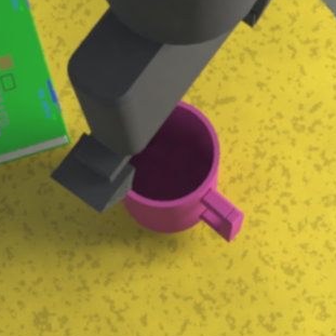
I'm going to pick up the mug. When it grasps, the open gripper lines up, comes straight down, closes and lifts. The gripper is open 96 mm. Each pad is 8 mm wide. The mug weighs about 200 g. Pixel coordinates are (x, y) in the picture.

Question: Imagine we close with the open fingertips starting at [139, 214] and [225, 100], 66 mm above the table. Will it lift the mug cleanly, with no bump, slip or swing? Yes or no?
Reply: Yes
